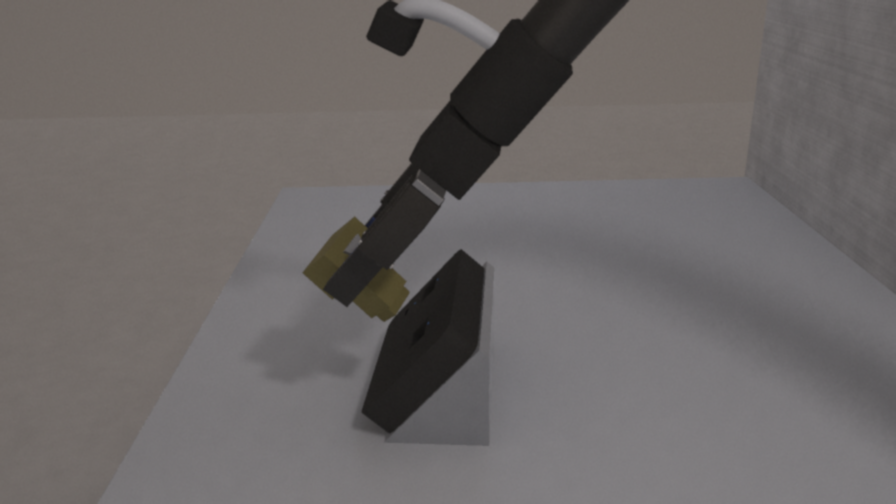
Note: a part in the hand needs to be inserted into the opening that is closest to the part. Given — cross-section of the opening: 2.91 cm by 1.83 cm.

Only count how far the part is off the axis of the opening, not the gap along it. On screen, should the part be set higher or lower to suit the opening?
lower

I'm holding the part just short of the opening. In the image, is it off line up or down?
up

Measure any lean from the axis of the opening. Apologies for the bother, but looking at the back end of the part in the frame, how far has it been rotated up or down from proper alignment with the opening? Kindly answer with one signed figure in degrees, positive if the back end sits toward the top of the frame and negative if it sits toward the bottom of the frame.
+3.8°

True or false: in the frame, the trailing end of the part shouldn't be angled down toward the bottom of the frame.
False
